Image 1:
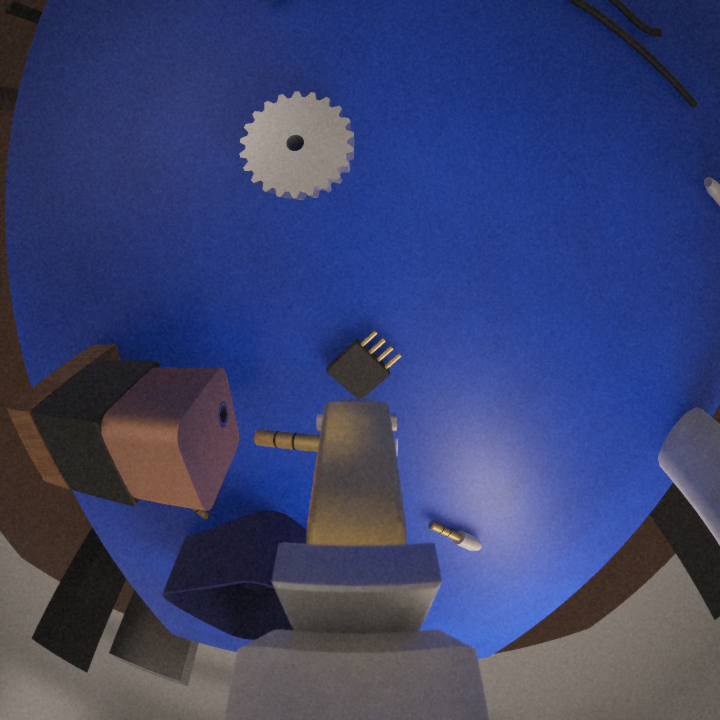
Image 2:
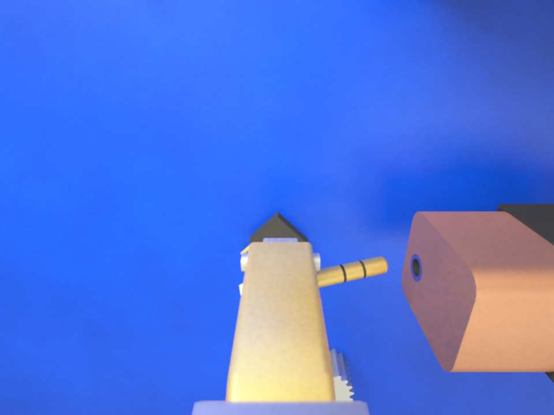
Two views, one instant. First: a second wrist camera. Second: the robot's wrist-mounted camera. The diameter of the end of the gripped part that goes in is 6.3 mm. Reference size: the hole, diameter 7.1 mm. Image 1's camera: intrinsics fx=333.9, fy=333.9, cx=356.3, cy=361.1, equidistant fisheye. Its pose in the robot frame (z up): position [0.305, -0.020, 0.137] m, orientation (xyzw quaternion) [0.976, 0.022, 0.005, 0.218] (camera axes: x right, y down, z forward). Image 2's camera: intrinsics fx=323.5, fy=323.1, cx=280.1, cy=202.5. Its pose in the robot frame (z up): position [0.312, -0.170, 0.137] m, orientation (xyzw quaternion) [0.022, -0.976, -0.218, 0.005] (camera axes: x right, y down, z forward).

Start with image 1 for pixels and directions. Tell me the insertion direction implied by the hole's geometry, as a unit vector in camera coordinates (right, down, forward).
[-1.00, 0.00, 0.00]
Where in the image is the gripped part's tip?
(256, 436)
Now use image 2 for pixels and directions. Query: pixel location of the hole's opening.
(416, 267)
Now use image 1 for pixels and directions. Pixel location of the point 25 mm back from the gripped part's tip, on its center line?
(316, 443)
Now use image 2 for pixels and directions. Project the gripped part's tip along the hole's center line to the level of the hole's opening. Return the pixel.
(425, 264)
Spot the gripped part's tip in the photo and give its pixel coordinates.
(385, 264)
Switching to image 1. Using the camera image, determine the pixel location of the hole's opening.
(223, 414)
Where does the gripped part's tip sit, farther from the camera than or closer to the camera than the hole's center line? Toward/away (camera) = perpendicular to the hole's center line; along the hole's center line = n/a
closer
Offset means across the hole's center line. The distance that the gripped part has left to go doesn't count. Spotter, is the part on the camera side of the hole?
Yes
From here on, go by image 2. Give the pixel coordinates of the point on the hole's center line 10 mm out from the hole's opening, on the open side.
(390, 267)
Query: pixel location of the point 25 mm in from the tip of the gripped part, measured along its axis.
(320, 278)
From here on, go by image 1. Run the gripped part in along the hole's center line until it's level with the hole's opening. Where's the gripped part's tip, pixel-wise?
(221, 435)
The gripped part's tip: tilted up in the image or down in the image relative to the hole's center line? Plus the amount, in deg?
3.2° up
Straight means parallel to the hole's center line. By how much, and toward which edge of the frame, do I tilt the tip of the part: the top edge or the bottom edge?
3.2° toward the bottom edge
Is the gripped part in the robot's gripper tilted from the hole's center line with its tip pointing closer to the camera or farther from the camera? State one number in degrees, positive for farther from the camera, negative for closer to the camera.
12.9
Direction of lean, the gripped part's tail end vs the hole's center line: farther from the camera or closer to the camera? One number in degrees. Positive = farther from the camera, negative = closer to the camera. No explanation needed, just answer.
-12.9
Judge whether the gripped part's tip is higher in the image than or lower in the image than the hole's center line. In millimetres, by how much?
8.3 mm lower
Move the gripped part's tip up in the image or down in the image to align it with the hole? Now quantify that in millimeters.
8.3 mm up
